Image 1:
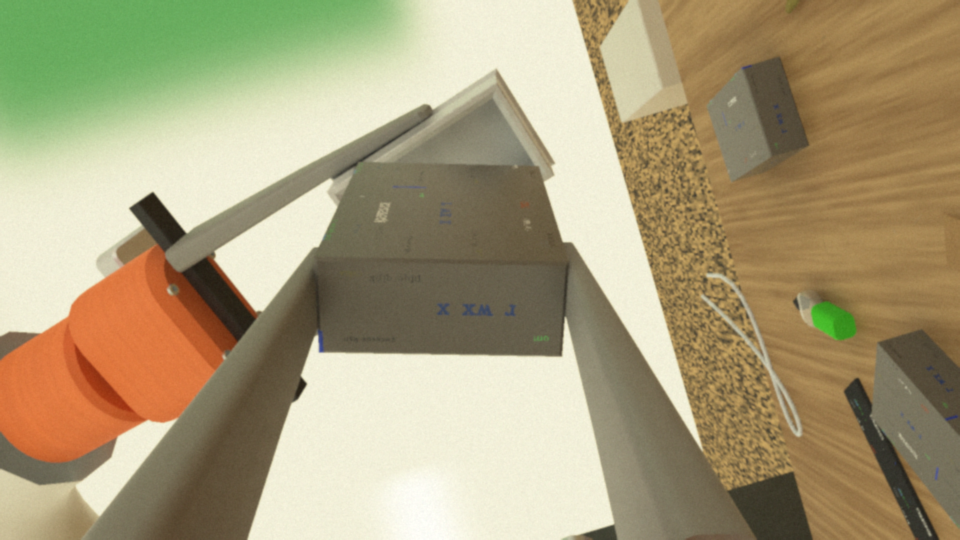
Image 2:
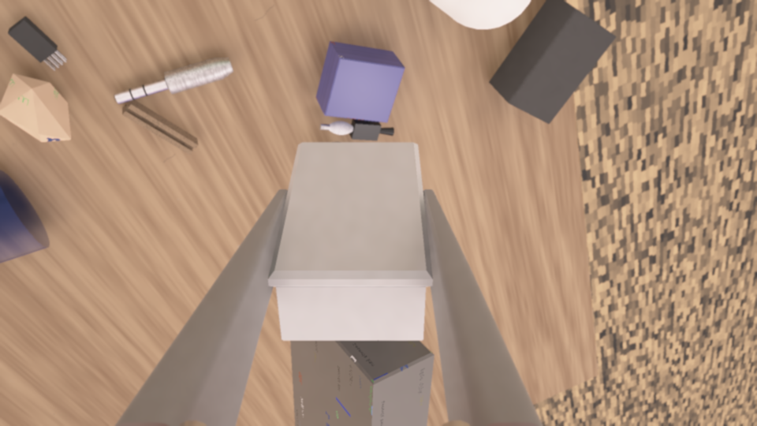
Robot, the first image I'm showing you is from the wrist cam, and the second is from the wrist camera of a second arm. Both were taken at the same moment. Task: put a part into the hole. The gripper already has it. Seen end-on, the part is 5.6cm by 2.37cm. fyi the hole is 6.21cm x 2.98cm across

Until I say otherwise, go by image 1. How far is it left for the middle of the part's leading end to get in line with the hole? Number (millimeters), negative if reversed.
+3.7
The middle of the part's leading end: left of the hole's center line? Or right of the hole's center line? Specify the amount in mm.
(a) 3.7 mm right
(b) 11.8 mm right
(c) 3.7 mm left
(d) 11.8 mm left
a
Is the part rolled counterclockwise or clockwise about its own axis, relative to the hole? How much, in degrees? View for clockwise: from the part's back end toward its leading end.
Clockwise, 34°
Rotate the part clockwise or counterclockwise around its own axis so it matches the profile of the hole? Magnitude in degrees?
Counterclockwise, 34°
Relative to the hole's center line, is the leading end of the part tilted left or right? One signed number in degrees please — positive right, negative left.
-1
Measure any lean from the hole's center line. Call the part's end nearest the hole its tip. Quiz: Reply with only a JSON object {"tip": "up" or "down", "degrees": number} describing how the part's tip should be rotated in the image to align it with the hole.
{"tip": "down", "degrees": 2}
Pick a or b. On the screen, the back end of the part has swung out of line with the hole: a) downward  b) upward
a
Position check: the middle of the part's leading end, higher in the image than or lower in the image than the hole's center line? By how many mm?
Higher, 1.7 mm
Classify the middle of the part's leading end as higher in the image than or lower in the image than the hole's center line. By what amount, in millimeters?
Higher, 1.7 mm
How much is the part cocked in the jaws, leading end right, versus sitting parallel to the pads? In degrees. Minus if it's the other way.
0
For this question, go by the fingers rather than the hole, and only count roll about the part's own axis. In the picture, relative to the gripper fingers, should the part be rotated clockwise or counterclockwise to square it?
It should be rotated counterclockwise.
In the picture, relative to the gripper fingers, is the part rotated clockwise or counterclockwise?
It's rotated clockwise.
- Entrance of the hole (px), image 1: (440, 184)
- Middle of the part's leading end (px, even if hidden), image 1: (448, 199)
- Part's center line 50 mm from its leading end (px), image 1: (444, 256)
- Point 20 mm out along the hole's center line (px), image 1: (437, 199)
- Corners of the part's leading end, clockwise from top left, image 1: (361, 163), (536, 167), (532, 234), (363, 230)
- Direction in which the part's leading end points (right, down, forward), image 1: [-0.02, -0.37, 0.93]
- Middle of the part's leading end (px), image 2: (356, 316)
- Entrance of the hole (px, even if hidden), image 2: (356, 261)
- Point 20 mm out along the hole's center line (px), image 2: (357, 310)
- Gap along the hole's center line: 26.5 mm
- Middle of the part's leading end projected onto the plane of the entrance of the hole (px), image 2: (354, 254)
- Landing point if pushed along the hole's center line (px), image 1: (450, 179)
